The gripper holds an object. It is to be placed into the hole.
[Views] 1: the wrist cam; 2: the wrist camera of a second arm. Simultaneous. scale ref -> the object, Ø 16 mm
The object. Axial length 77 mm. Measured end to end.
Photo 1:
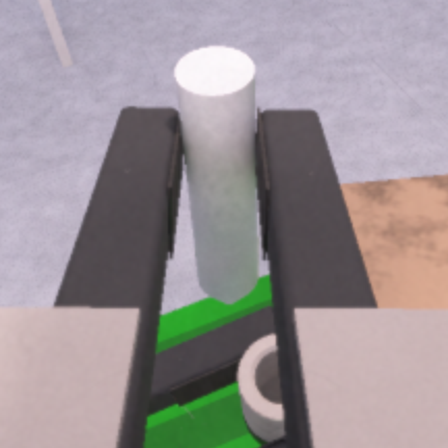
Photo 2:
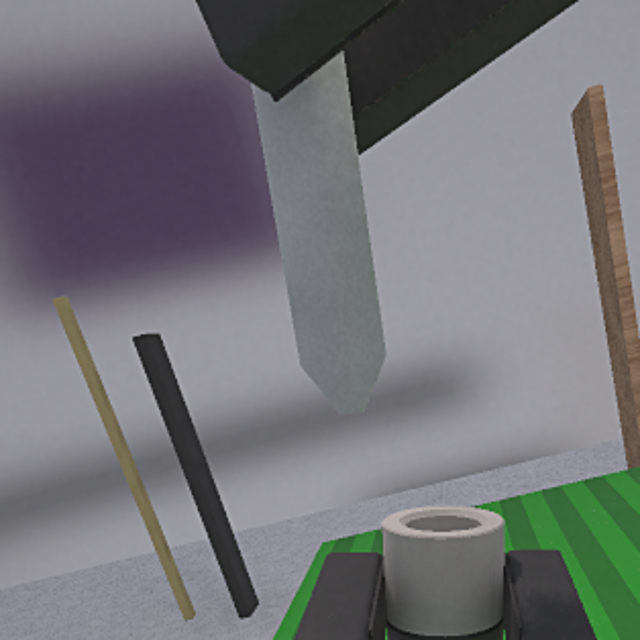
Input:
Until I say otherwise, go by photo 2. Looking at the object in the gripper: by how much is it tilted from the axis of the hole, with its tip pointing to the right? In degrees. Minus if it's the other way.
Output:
6
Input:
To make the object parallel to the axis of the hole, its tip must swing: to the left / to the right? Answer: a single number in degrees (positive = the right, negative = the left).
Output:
-6
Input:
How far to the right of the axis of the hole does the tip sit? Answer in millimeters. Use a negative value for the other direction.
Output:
-17
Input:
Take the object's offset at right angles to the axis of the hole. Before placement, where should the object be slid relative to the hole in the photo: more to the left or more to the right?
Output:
It should be slid more to the right.
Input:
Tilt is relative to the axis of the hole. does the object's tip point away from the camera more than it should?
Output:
no
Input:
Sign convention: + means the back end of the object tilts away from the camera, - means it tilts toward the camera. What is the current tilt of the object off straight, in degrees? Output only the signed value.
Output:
+5
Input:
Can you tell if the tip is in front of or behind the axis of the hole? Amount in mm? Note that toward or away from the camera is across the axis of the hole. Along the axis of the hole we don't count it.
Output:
7 mm in front
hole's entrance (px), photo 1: (282, 374)
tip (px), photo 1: (229, 296)
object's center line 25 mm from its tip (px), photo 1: (225, 237)
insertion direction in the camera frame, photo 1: [0.05, 0.63, 0.78]
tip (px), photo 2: (352, 413)
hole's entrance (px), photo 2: (443, 519)
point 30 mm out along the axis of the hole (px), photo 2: (441, 371)
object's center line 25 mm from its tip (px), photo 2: (329, 271)
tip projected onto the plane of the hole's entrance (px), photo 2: (358, 531)
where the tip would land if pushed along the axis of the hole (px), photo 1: (235, 334)
